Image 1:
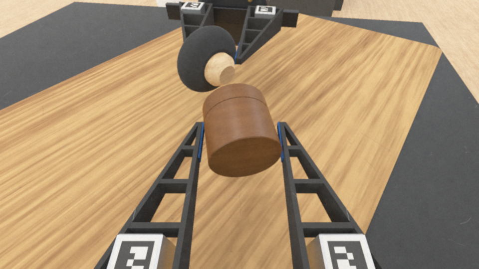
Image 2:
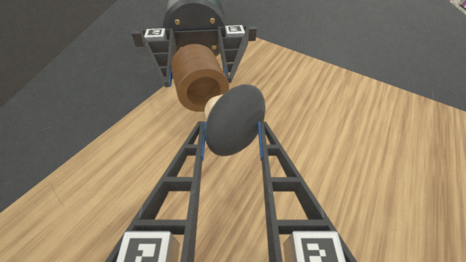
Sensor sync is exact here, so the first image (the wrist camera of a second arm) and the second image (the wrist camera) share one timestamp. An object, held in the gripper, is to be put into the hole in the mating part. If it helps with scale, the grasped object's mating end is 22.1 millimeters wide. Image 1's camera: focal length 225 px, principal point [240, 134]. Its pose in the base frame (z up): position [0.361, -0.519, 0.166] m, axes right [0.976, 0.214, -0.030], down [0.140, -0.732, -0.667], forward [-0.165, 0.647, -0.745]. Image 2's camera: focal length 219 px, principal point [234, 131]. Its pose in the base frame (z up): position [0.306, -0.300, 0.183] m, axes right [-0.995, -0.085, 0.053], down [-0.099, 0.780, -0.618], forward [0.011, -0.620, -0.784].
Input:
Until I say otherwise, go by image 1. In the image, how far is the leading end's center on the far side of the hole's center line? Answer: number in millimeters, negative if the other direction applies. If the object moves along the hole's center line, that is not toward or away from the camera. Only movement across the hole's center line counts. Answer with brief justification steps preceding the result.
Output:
Image 1: leading end at [227, 75], hole at [234, 107]
Image 2: leading end at [212, 106], hole at [204, 92]
Let g be the gap along the axis, d the offset away from image 1's camera, and s the offset to the right in image 1
s ≈ 0.3 mm
In image 1 it looks 21.3 mm out along the axis: 0.73 g - 0.69 d = 21.3
In image 2 it looks 10.0 mm out along the axis: 0.61 g + 0.75 d - 0.26 s = 10.0
Solving: g = 23.7 mm, d = -5.8 mm
=> -5.8
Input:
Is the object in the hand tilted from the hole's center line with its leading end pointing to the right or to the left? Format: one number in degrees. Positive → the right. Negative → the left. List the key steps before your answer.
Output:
Leading end at [227, 75]
30 mm back along its center line: [200, 55]
If it were straight, that would be at [221, 49]
The difference has a component of 21.5 px to the left
At about 1.39 px/mm, that's 21.5 / 1.39 = 15.5 mm
Its tail end leans asin(15.5 / 30) = 31° that way, so its leading end points to the right
=> 31
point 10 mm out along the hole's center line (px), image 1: [231, 96]
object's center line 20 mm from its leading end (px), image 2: [235, 121]
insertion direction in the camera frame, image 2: [-0.31, -0.70, 0.64]
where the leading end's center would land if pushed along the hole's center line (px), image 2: [204, 85]
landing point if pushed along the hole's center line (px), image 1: [233, 100]
